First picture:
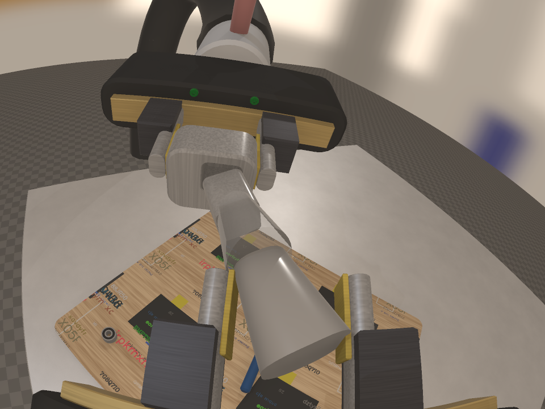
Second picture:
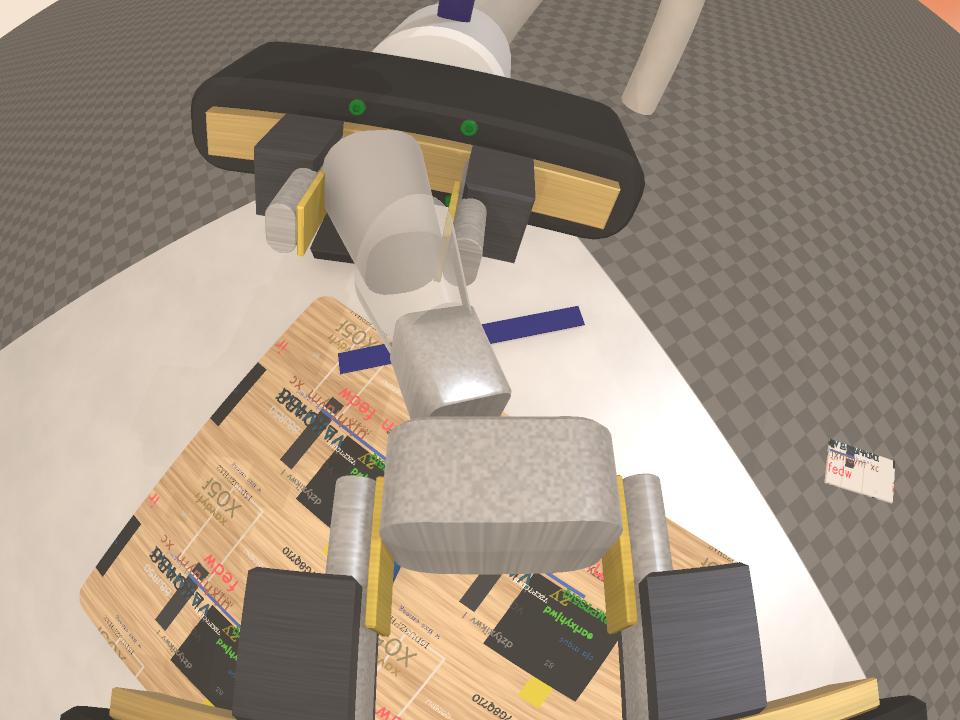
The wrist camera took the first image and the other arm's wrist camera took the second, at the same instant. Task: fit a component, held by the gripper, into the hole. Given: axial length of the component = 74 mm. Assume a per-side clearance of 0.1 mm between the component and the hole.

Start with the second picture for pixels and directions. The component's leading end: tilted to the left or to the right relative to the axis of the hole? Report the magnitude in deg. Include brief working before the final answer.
Leading end at (465, 420)
50 mm back along its center line: (393, 236)
If it were straight, that would be at (468, 239)
The difference has a component of 73.7 px to the left
At about 4.15 px/mm, that's 73.7 / 4.15 = 17.8 mm
Its tail end leans asin(17.8 / 50) = 21° that way, so its leading end points to the right
So: 21° right
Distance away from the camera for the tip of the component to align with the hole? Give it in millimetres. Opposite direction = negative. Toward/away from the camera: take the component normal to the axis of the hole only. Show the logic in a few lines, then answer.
The second picture: leading end at (465, 420), hole at (473, 449)
The first picture: leading end at (223, 187), hole at (220, 179)
Let g be the gap along the axis, d the offset away from the second picture's camera, and s the offset to the right in the second picture
s ≈ -1.6 mm
In the second picture it looks 5.4 mm out along the axis: 0.9 g - 0.44 d = 5.4
In the first picture it looks 2.9 mm out along the axis: 0.69 g + 0.72 d + 0.02 s = 2.9
Solving: g = 5.4 mm, d = -1.1 mm
So: 1.1
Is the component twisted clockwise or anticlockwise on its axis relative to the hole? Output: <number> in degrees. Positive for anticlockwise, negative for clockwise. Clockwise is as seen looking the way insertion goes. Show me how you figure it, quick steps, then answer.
Across its leading end, its midline runs from (425, 429) to (502, 411)
Matched to the hole, that would run from (425, 433) to (504, 407)
So it's rolled about 13° anticlockwise
So: 13
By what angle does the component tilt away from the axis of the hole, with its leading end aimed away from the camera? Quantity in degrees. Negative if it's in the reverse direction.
5
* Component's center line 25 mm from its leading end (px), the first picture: (244, 231)
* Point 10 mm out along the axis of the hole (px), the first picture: (218, 196)
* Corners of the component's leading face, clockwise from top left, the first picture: (202, 178), (239, 167), (243, 194), (208, 205)
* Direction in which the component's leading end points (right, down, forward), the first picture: [-0.40, -0.67, 0.63]
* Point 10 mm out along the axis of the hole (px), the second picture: (473, 402)
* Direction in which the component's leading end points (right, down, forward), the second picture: [0.35, 0.80, -0.48]
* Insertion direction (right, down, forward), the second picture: [0.00, 0.81, -0.59]
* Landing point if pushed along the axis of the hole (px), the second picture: (464, 446)
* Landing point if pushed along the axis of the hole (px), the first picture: (224, 178)
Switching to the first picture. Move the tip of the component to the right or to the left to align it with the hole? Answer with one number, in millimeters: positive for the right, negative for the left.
-1.6
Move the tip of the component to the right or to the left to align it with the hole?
Left
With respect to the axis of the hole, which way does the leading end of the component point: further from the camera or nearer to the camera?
Further
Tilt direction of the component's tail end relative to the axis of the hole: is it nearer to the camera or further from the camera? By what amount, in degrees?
5° nearer
